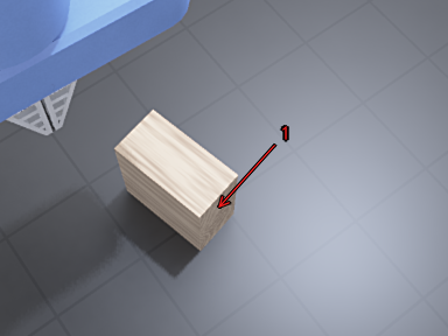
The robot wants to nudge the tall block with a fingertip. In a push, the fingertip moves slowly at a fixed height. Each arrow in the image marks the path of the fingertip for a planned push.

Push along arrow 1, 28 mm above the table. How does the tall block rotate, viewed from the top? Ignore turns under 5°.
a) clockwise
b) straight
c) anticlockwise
a
